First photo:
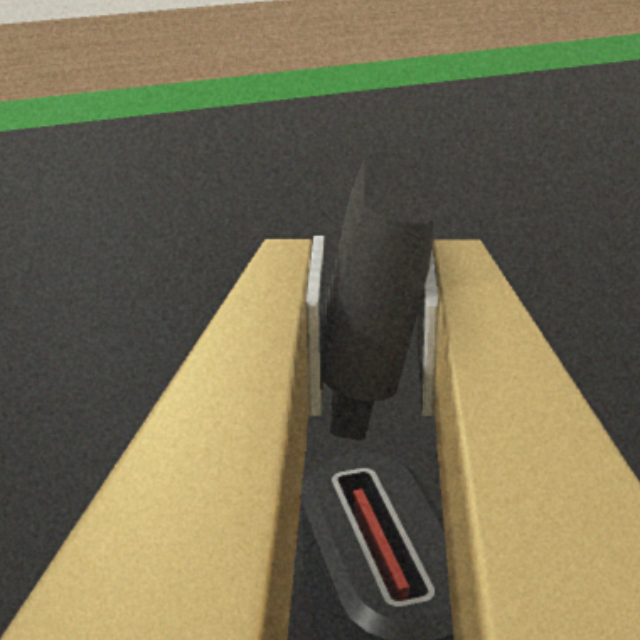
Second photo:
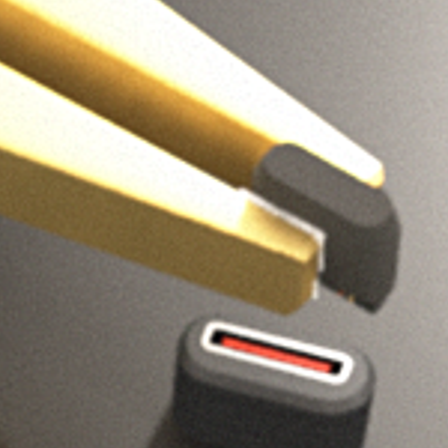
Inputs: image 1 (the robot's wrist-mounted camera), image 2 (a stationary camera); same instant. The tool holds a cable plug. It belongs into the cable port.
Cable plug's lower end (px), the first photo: [348, 386]
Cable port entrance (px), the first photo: [379, 531]
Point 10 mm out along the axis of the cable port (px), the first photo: [380, 476]
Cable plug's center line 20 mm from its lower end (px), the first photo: [380, 257]
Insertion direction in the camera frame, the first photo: [0.02, 0.88, 0.47]
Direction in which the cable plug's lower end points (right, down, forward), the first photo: [-0.20, 0.89, 0.42]
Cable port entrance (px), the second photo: [276, 352]
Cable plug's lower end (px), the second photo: [322, 274]
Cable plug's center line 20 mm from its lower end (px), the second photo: [325, 215]
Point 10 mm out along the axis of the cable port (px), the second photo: [281, 317]
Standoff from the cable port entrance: 21.6 mm
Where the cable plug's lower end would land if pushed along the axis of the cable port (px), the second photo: [310, 351]
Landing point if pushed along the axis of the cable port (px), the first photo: [349, 507]
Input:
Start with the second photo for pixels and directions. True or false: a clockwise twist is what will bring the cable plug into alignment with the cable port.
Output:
False
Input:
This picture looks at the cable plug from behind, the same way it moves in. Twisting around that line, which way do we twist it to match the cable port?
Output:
Counterclockwise.
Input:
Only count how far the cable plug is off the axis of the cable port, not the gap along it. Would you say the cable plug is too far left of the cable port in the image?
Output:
No
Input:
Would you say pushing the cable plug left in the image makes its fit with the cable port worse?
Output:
No
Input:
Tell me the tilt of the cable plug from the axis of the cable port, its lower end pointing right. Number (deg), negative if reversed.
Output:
3
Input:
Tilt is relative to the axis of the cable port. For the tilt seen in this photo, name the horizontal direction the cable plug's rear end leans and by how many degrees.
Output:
Left, 3°
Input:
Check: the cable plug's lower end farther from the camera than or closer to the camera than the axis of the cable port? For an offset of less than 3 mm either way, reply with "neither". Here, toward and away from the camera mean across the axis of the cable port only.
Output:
neither
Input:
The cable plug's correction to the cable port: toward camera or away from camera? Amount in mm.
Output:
Toward camera, 1.5 mm.
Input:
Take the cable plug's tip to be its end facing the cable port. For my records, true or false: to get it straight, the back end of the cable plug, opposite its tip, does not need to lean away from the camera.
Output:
False
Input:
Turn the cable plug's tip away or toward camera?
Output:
toward
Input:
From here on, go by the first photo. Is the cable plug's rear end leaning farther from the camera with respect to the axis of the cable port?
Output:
Yes
